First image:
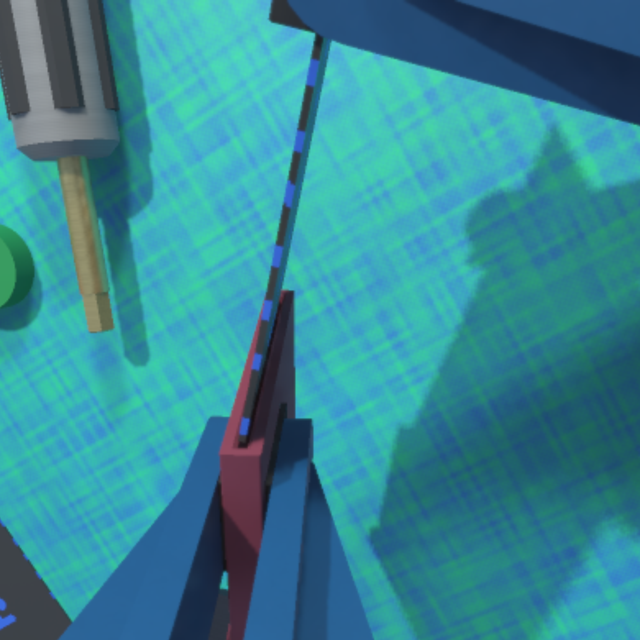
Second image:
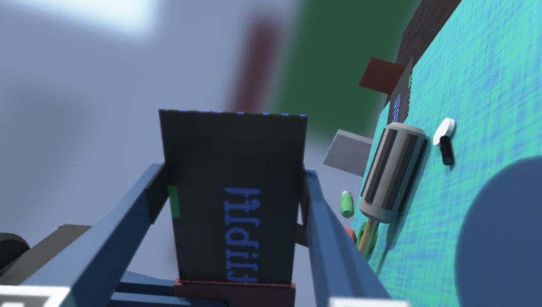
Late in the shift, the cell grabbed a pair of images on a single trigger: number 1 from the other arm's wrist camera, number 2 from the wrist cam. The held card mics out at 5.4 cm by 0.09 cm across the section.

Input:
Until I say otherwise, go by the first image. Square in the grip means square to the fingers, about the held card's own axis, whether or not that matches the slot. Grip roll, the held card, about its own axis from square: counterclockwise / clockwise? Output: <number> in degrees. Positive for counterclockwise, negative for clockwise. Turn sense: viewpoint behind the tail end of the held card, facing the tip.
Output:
0
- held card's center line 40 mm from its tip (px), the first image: (315, 87)
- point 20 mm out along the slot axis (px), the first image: (260, 230)
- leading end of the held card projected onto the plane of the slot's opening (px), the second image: (235, 283)
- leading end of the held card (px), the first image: (264, 351)
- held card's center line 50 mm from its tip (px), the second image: (234, 195)

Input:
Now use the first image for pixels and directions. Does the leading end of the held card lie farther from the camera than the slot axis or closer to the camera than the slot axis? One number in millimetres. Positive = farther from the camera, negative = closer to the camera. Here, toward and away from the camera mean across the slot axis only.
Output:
0.0
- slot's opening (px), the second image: (235, 283)

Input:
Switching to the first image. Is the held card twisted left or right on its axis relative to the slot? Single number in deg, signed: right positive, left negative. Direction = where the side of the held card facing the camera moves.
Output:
0

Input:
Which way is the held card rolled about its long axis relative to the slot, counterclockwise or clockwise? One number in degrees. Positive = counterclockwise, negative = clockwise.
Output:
0

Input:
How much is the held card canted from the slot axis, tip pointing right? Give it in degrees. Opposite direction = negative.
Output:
-11

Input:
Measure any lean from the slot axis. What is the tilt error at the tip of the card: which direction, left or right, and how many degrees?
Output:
Left, 11°

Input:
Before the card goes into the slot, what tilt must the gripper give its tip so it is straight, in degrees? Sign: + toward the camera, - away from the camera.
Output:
+2°

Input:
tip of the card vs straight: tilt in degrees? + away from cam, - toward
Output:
+2°
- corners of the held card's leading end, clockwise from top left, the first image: (276, 291), (281, 292), (246, 437), (239, 436)
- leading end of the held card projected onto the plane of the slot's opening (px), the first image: (264, 355)
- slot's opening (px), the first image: (264, 355)
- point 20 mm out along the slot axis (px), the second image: (236, 247)
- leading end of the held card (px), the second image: (235, 282)

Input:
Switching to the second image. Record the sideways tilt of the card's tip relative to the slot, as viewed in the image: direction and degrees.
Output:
Right, 2°

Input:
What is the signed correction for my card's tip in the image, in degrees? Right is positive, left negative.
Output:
-2°

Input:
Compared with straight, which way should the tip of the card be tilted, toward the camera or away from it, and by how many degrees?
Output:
Toward the camera, 11°

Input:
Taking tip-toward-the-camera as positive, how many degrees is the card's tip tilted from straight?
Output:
-11 degrees
